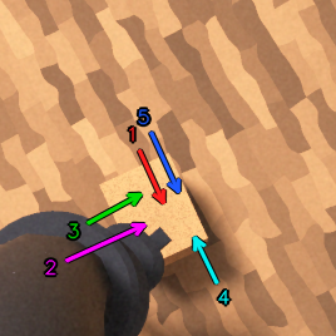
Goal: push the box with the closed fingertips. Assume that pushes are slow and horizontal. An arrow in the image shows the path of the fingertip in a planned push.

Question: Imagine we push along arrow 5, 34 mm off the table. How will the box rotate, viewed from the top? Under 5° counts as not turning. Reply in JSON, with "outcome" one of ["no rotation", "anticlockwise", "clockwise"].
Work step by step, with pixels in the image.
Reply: The push goes from (151, 133) to (178, 191).
In the image, it goes mostly down.
The center of mass is at (156, 218).
The push's line passes right of the center of mass.
Pushing down, right of the center of mass, turns it clockwise.
Answer: {"outcome": "clockwise"}
